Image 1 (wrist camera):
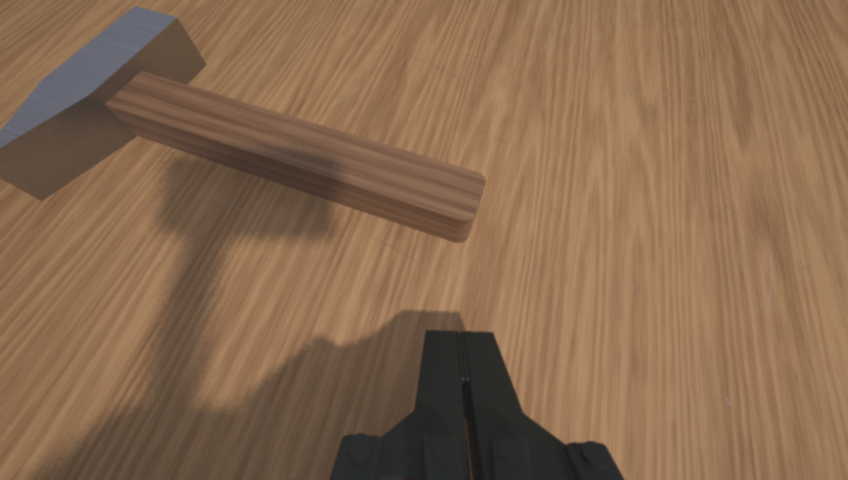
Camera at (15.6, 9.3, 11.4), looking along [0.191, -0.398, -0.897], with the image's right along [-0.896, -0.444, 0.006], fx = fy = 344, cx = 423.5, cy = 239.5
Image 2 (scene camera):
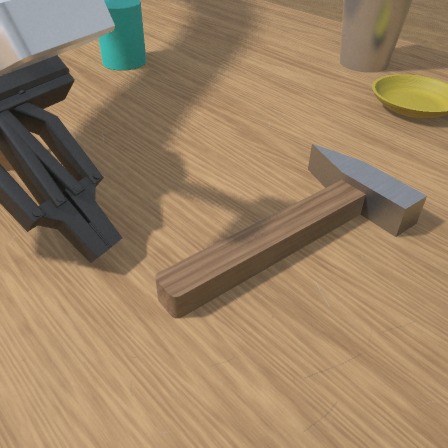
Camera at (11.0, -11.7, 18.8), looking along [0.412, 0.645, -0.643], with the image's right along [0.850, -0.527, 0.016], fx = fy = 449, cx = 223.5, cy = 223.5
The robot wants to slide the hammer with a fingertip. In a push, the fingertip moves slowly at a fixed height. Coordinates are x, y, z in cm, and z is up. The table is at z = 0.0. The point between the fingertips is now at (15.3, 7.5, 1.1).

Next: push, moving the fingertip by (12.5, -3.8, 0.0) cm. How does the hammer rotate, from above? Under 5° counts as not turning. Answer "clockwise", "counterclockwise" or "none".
counterclockwise

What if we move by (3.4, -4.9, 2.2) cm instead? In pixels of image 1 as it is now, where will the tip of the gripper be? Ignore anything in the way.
(428, 139)

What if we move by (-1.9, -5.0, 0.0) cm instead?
(571, 236)

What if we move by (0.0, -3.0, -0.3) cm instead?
(494, 266)

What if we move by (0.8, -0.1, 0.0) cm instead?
(435, 334)
